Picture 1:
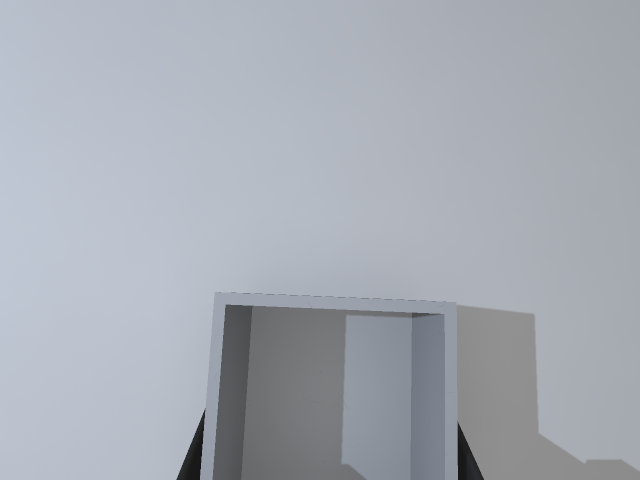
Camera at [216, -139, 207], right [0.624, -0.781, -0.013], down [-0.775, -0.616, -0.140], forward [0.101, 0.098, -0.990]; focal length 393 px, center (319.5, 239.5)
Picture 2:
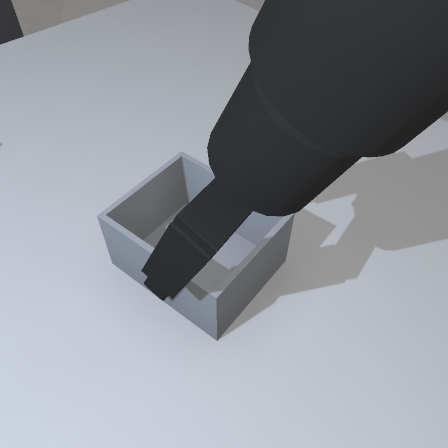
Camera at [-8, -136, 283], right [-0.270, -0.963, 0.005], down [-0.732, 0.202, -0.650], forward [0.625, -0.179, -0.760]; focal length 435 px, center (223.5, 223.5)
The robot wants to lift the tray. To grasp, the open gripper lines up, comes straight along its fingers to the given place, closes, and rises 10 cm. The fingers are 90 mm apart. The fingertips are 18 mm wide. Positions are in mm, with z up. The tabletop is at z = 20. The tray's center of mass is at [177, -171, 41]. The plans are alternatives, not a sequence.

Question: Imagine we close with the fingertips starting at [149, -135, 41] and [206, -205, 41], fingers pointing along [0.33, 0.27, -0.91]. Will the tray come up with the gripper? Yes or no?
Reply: Yes

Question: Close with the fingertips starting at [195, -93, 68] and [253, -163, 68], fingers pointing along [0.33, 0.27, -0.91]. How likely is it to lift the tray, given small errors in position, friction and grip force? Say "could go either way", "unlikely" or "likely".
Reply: unlikely

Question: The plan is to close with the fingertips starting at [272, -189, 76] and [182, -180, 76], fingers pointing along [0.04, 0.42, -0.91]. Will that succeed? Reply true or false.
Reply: false

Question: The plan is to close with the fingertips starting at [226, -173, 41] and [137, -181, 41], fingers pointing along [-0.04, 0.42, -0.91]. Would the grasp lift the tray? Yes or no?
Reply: No

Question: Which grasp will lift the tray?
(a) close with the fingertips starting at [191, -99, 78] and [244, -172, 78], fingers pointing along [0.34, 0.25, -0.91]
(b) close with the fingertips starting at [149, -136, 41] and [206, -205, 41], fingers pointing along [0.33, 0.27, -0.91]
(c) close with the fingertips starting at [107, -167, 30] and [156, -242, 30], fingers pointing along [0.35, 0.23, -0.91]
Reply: (b)

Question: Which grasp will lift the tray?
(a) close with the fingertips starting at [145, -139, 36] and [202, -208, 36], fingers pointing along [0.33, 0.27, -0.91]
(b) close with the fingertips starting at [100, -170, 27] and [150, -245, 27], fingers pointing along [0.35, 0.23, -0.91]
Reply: (a)
